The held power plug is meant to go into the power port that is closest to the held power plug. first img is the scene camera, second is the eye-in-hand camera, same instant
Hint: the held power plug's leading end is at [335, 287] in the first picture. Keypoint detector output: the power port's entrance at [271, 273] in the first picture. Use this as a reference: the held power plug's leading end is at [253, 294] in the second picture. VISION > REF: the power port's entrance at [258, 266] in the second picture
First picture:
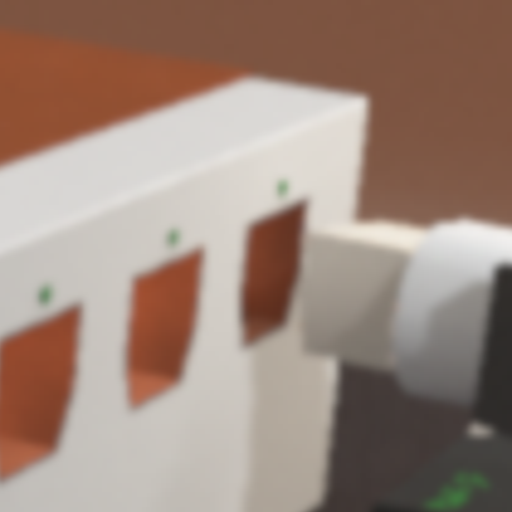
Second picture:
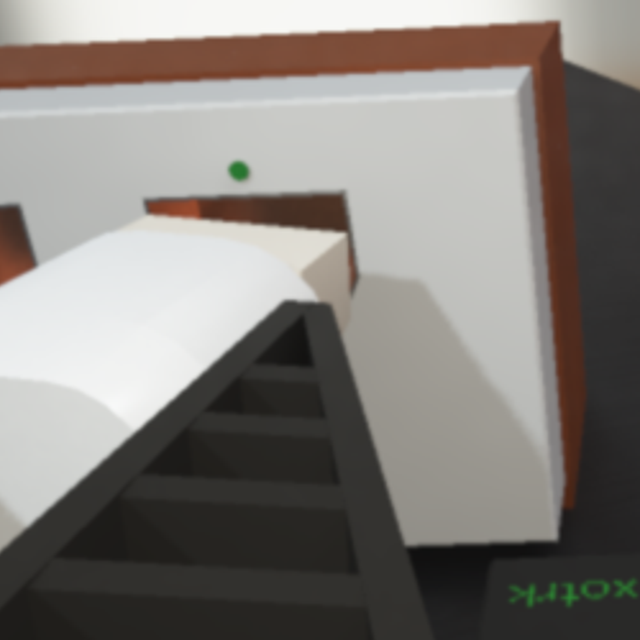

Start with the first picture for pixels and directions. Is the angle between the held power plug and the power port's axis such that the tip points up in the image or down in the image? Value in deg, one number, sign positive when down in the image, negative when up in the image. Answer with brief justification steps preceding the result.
Tip at [335, 287]
10 mm back along its center line: [414, 302]
If it were straight, that would be at [418, 302]
The difference has a component of 0.9 px down in the image
At about 8.77 px/mm, that's 0.9 / 8.77 = 0.1 mm
Its back end leans asin(0.1 / 10) = 1° that way, so its tip points up in the image
=> -1

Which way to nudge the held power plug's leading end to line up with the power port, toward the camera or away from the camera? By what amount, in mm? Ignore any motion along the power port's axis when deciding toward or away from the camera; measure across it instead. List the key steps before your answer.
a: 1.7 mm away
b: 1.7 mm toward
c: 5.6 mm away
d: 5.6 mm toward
The first picture: tip at [335, 287], power port at [271, 273]
The second picture: tip at [253, 294], power port at [258, 266]
Let g be the gap along the axis, d the offset away from the first picture's camera, and s the offset downward in the first picture
s ≈ 0.2 mm
In the first picture it looks 7.5 mm out along the axis: 0.95 g + 0.32 d = 7.5
In the second picture it looks 1.5 mm across the axis (right is positive): 0.81 d + 0.59 s = 1.5
Solving: g = 7.3 mm, d = 1.7 mm
=> b

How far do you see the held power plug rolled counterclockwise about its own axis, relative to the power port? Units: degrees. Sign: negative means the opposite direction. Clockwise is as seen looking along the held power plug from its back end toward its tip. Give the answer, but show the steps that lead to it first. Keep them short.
Across its tip, its midline runs from [327, 348] to [344, 226]
Matched to the power port, that would run from [329, 347] to [341, 226]
So it's rolled about 6° clockwise
=> -6

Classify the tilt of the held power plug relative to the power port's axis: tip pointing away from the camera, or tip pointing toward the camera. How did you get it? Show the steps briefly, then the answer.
Tip at [335, 287]
10 mm back along its center line: [414, 302]
If it were straight, that would be at [418, 302]
The difference has a component of 2.5 px toward the camera
At about 2.46 px/mm, that's 2.5 / 2.46 = 1.0 mm
Its back end leans asin(1.0 / 10) = 6° that way, so its tip points away from the camera
=> Away
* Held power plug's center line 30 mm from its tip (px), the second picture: [93, 418]
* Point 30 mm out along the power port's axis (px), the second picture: [147, 379]
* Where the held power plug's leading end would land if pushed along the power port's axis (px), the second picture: [275, 271]
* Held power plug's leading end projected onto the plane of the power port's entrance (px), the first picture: [276, 276]
